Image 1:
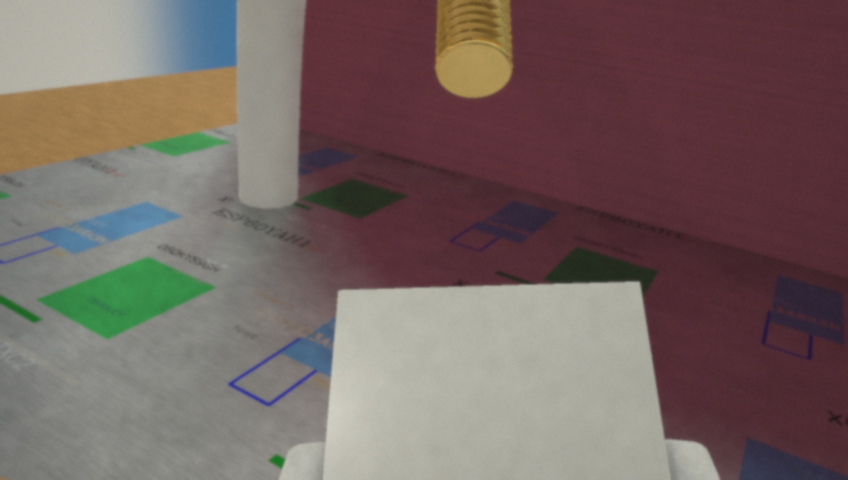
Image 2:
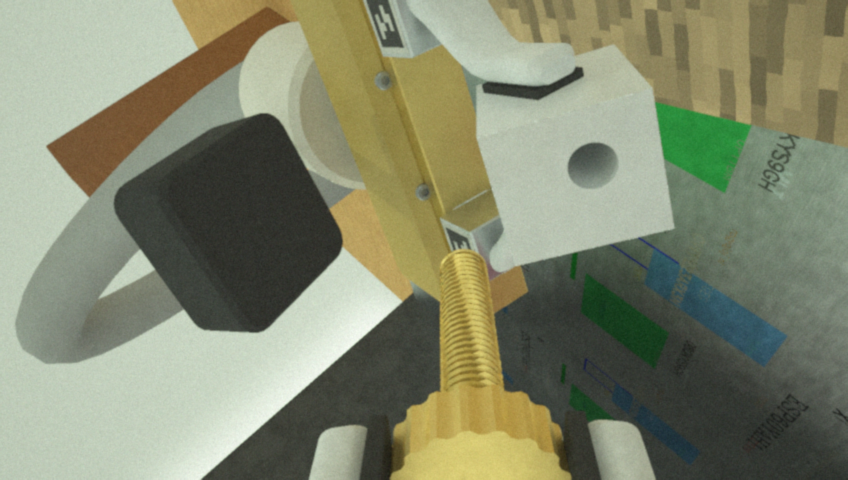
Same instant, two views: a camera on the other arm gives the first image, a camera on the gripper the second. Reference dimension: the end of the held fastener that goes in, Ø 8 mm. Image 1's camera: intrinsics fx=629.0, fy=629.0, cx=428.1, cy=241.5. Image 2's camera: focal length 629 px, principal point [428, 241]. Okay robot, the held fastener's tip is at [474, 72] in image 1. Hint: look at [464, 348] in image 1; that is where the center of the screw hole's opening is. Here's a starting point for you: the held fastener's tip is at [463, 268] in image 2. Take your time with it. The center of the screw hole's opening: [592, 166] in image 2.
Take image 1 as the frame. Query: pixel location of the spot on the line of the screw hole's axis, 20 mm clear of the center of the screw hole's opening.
[461, 207]
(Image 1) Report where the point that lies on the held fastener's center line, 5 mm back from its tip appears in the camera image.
[473, 38]
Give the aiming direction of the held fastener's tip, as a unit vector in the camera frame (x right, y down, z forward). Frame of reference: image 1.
[-0.03, 0.86, -0.51]
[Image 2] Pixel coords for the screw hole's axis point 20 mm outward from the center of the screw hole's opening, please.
[613, 215]
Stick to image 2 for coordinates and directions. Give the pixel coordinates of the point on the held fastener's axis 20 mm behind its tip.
[468, 344]
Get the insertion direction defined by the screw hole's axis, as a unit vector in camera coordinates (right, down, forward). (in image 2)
[0.07, -0.49, 0.87]
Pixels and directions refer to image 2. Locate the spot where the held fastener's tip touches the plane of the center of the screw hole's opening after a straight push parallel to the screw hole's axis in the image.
[465, 211]
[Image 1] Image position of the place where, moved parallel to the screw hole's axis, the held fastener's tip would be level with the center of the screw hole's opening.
[479, 257]
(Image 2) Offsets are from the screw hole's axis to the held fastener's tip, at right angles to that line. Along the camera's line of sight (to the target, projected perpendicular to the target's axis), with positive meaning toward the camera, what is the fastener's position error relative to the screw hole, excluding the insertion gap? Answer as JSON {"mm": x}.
{"mm": -4.7}
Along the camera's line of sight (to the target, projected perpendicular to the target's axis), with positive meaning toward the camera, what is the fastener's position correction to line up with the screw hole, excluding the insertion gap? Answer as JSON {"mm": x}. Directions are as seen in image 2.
{"mm": 4.7}
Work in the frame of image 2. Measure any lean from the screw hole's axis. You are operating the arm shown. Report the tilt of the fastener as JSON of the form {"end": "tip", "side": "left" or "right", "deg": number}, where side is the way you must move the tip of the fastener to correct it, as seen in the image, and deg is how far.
{"end": "tip", "side": "right", "deg": 3.1}
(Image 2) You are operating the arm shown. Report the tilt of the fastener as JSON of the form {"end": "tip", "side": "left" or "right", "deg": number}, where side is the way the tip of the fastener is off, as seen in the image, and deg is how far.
{"end": "tip", "side": "left", "deg": 3.1}
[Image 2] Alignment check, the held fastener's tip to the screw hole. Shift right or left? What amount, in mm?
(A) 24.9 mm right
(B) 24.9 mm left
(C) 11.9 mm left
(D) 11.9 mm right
A
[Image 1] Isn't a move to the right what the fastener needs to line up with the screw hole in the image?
No
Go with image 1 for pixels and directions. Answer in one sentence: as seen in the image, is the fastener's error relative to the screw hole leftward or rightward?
Its error is rightward.
